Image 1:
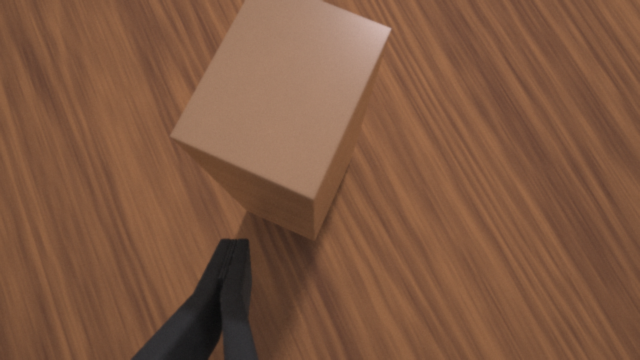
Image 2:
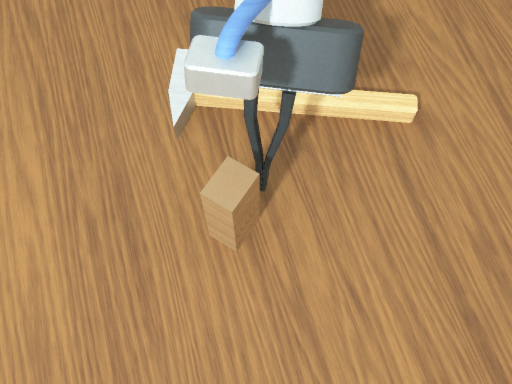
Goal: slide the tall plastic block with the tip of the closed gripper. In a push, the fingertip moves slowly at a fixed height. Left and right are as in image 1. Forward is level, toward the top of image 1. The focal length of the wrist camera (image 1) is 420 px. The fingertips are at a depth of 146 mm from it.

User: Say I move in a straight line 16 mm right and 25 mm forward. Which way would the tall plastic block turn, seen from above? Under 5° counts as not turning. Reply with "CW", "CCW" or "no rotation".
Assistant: no rotation
